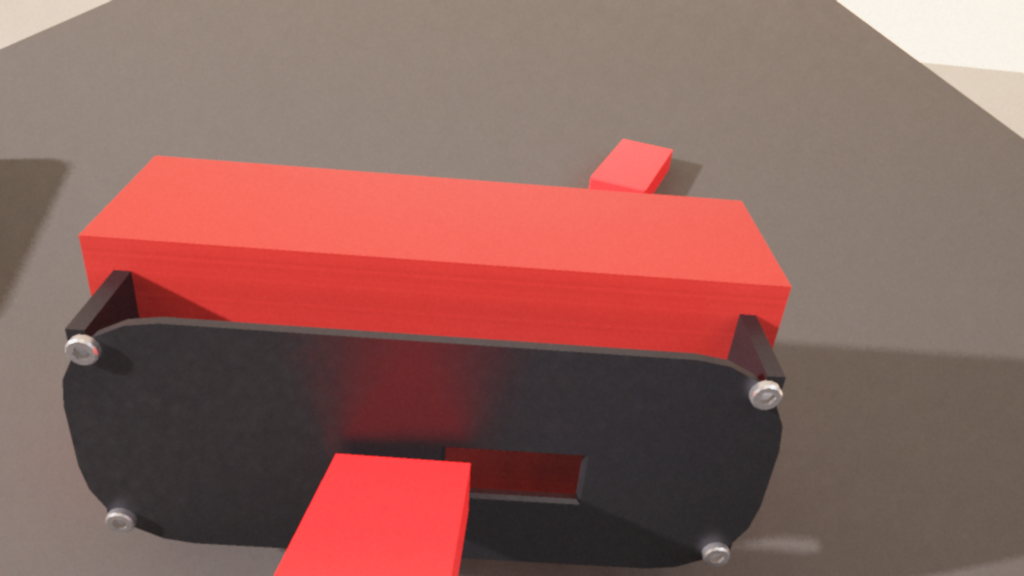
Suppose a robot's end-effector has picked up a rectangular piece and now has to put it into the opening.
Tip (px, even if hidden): (403, 480)
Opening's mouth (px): (512, 476)
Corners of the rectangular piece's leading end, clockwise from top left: (340, 455), (466, 464), (464, 505), (340, 496)
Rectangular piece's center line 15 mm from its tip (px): (386, 532)
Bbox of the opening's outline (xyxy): [442, 449, 584, 501]
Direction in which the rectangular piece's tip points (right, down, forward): [0.04, -0.28, 0.96]
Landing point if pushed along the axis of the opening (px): (405, 467)
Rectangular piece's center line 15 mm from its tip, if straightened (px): (392, 552)
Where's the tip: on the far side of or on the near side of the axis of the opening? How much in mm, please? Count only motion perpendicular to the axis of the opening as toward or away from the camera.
1 mm to the near side
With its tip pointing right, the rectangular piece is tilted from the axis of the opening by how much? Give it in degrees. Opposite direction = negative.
3.6
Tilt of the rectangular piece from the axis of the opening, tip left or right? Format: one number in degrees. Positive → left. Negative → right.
-3.6
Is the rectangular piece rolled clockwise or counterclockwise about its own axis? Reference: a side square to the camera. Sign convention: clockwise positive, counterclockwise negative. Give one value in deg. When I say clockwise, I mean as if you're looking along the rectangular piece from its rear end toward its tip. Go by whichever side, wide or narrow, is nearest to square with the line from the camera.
-14.6
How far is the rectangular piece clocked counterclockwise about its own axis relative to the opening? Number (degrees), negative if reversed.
1.8
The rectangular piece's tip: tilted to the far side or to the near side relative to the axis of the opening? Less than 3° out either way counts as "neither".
Far side
